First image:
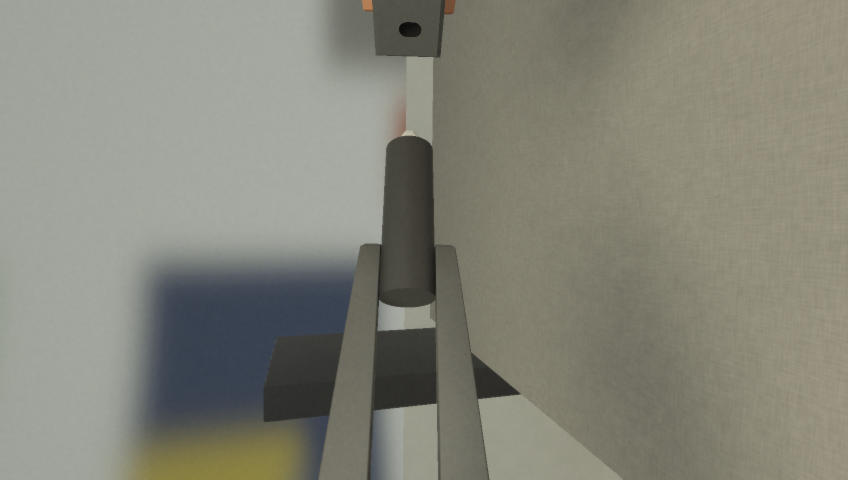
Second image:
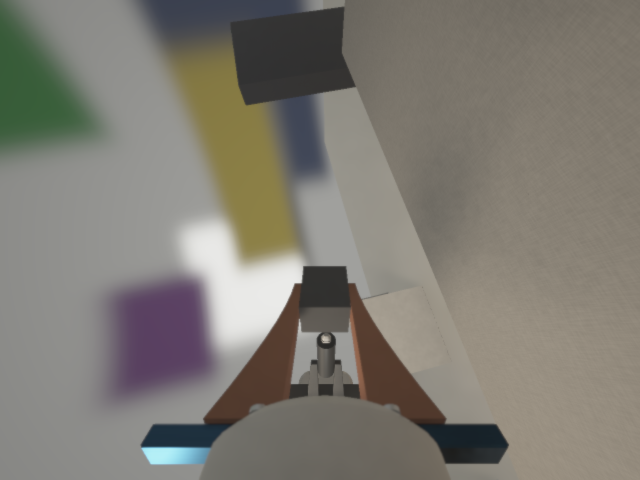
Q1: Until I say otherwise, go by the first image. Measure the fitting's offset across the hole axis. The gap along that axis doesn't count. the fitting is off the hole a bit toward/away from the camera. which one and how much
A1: away, 8 mm
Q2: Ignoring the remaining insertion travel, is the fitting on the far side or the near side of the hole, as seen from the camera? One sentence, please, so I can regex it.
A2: It is on the far side.
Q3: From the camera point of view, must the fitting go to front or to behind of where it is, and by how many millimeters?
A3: To front, 8 mm
